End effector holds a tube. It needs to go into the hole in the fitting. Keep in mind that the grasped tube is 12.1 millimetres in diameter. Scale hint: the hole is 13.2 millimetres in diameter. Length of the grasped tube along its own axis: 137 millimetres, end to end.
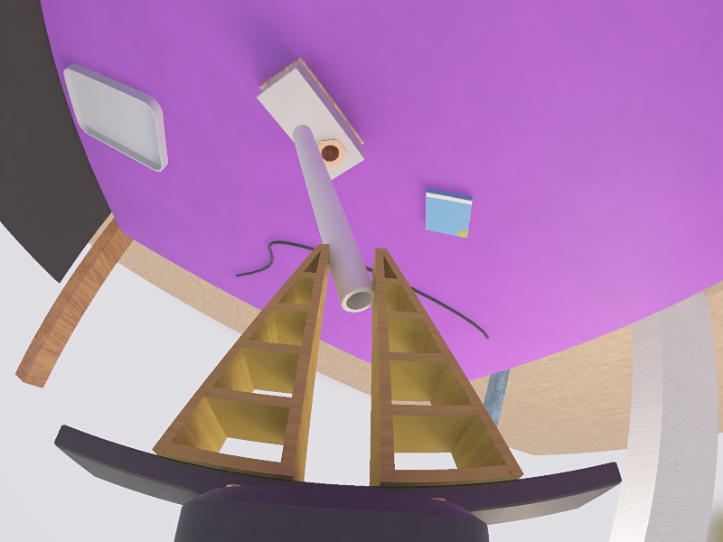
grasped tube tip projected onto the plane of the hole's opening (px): (305, 117)
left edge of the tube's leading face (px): (292, 133)
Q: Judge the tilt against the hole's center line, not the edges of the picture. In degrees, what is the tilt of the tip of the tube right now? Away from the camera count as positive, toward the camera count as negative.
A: -3°
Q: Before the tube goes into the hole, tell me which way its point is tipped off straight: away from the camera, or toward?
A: Toward
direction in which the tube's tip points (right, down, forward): [-0.26, -0.69, 0.67]
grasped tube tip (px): (302, 133)
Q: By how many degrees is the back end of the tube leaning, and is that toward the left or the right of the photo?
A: 11°, toward the right.
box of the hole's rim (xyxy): [321, 145, 339, 161]
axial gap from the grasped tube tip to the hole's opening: 36.1 mm
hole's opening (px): (330, 153)
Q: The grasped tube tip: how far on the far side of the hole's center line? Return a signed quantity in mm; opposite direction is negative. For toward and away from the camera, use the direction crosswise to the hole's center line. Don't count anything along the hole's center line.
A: -27.0
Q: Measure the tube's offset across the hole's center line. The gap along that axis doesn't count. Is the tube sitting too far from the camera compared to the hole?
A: No
